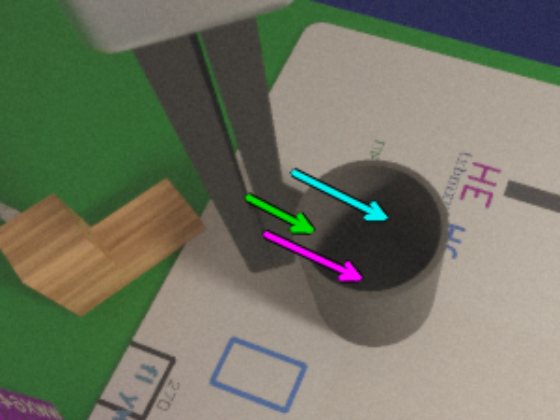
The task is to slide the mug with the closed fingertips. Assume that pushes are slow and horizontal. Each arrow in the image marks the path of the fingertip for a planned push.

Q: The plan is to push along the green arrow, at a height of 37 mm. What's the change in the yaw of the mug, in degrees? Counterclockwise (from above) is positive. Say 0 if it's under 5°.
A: 0
